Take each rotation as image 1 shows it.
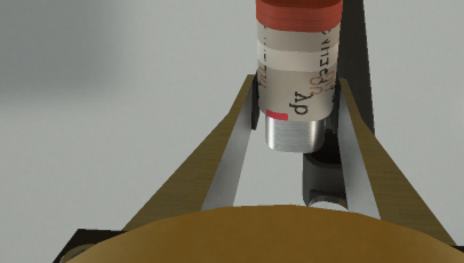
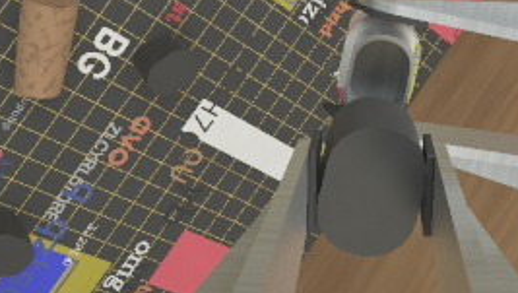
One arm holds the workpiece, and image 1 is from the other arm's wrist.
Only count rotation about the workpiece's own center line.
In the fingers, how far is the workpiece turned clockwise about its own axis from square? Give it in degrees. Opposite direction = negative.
-10.7
